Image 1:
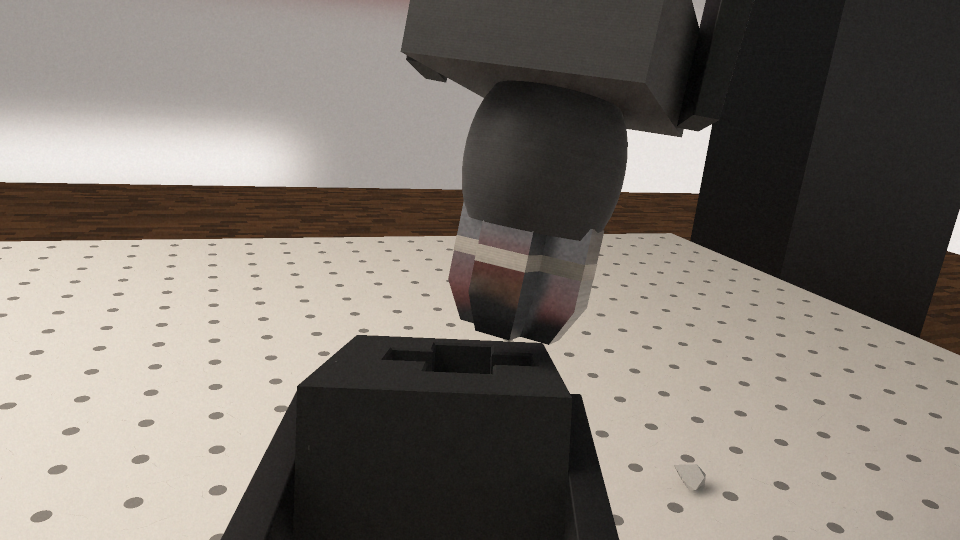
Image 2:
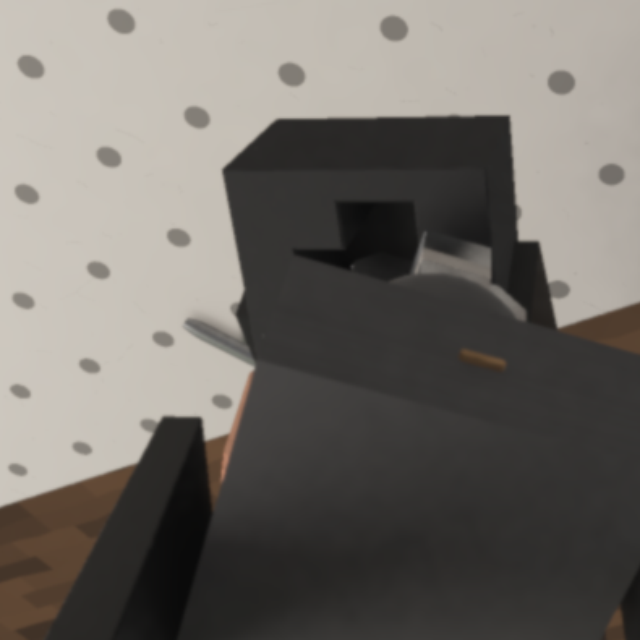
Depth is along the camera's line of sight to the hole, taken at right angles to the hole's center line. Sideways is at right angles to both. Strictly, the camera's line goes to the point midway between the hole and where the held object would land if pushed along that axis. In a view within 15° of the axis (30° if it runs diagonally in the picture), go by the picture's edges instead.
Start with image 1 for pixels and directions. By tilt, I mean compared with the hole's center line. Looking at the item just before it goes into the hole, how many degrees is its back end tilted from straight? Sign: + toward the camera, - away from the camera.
+2.9°
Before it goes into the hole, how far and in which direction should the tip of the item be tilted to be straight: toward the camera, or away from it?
2.9° toward the camera
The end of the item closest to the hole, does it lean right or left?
It leans left.
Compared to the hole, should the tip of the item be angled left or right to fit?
Right.
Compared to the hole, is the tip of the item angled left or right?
Left.
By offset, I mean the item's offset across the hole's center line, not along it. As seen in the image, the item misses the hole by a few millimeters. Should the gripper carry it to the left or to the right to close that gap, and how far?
To the left, 10.8 mm
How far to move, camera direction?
2.7 mm toward the camera.
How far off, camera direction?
2.7 mm too far from the camera.
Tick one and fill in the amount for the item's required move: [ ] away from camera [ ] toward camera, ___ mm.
Toward camera, 2.7 mm
